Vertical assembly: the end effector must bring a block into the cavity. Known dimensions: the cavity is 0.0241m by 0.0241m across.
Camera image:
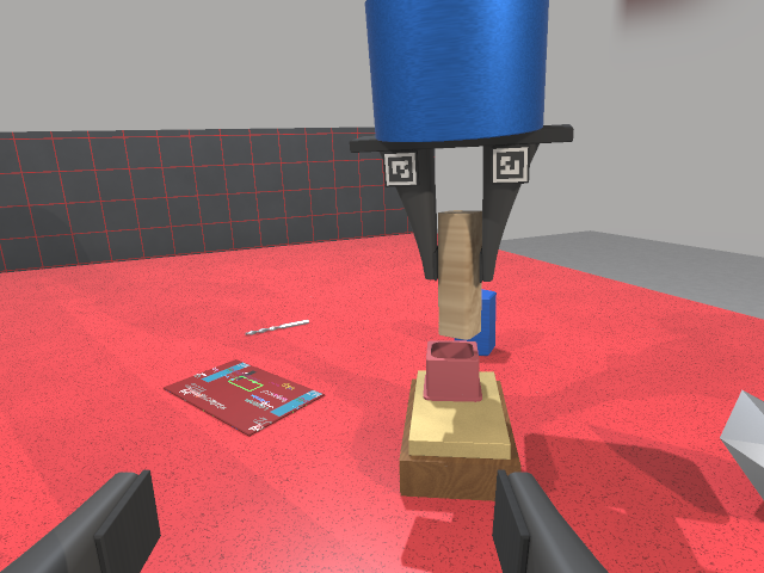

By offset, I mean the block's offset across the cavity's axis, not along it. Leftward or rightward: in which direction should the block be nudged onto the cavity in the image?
Leftward
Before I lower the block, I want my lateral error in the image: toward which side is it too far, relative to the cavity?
The right.
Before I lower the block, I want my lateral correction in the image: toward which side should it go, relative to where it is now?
The left.
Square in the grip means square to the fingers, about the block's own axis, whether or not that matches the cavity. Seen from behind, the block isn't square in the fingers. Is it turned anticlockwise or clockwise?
clockwise
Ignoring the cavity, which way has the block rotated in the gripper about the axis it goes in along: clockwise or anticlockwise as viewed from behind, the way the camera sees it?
clockwise
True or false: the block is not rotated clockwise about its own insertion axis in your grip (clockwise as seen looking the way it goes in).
False
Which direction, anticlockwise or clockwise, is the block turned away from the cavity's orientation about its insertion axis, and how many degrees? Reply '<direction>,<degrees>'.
clockwise,27
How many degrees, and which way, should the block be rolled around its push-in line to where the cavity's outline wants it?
27° counterclockwise.
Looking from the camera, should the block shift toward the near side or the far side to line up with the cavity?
Far side
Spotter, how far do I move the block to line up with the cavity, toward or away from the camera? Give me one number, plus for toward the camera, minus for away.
-3 mm
